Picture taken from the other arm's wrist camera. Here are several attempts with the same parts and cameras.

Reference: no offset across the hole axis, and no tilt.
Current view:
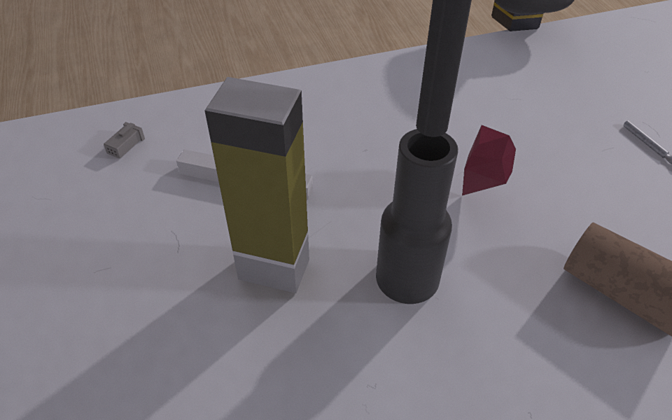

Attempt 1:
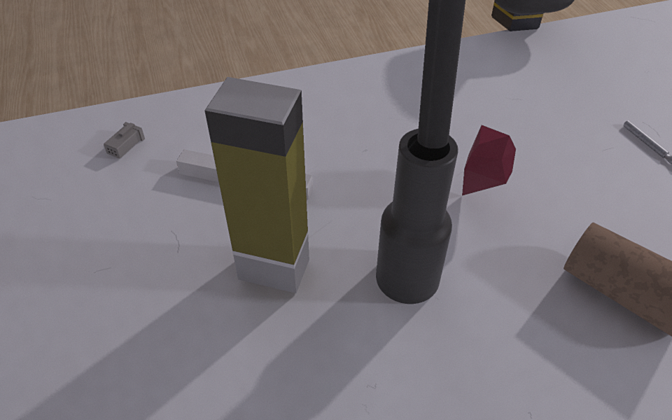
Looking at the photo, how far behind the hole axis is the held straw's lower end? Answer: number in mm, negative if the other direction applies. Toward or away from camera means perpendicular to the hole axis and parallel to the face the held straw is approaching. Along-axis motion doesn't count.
+2.0
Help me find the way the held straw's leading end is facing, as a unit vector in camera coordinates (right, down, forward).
[0.02, 0.76, 0.65]

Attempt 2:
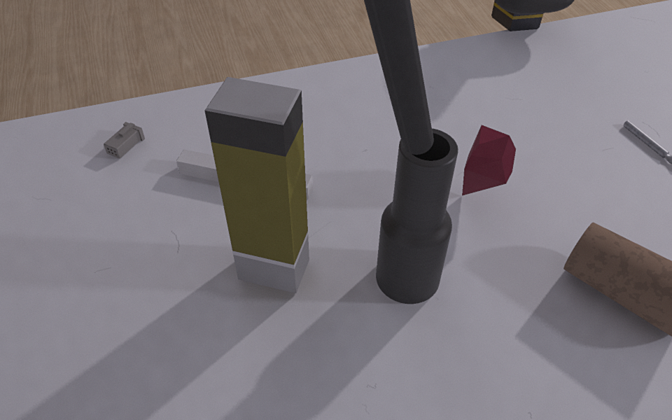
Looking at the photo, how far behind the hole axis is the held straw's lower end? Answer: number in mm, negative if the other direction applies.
-2.4
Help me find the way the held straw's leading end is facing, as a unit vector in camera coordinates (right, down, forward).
[0.23, 0.39, 0.89]

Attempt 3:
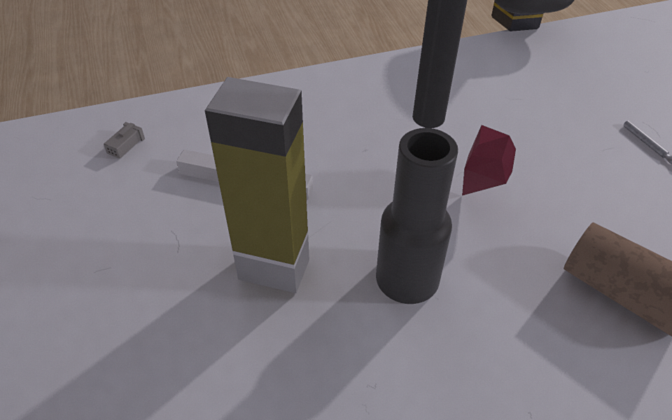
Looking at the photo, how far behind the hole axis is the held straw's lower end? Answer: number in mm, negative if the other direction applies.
-1.0
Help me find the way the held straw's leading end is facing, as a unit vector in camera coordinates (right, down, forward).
[-0.01, 0.66, 0.75]

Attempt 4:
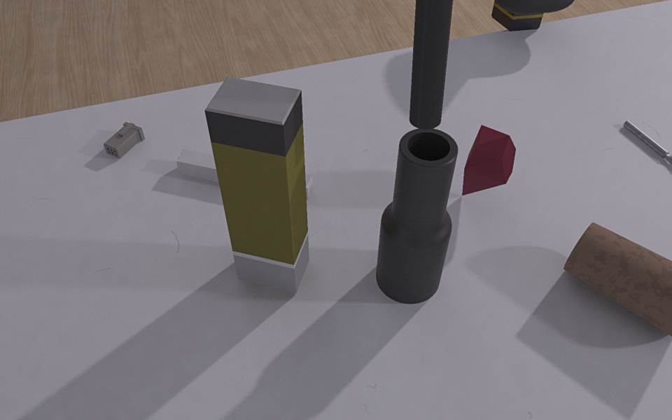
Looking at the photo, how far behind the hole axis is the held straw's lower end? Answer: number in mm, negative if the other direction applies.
+1.6
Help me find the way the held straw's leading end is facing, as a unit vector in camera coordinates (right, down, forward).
[0.04, 0.73, 0.68]

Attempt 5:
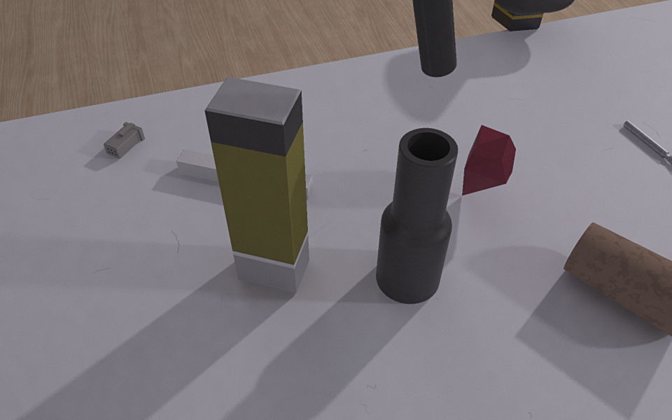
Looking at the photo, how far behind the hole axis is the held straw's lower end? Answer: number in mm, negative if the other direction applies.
-1.6
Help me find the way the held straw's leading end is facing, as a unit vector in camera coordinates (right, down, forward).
[0.21, 0.58, 0.79]

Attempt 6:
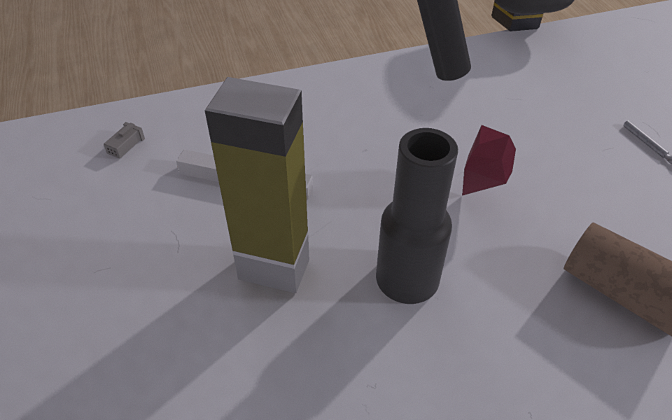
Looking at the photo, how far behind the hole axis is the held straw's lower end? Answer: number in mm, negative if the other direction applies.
-0.8
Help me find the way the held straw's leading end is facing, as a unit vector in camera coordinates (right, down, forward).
[0.32, 0.68, 0.66]

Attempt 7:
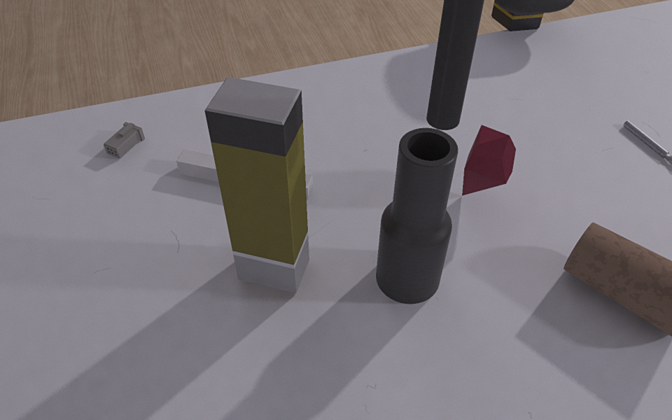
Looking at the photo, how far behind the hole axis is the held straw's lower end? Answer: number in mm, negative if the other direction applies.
-3.5
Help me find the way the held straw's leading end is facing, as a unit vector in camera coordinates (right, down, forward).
[-0.01, 0.67, 0.74]
